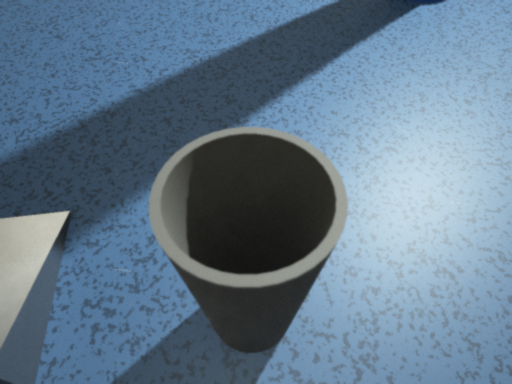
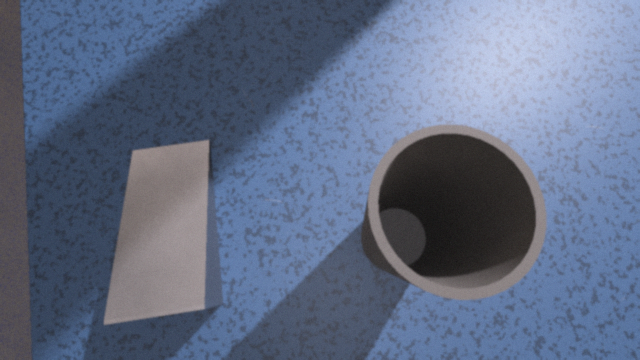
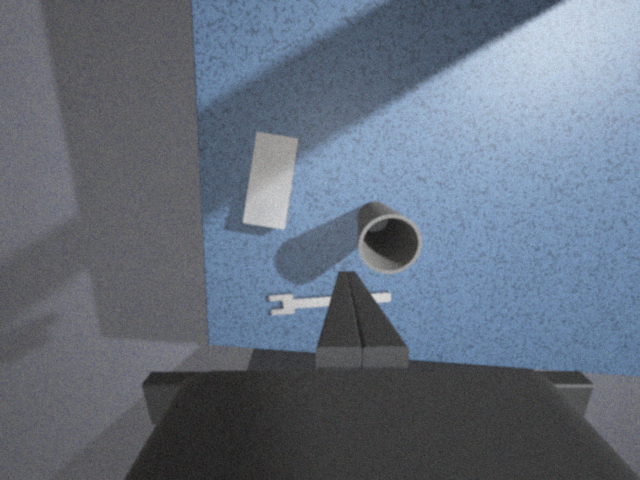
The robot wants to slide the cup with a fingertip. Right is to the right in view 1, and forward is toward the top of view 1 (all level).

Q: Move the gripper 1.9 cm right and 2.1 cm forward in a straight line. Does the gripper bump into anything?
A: No.
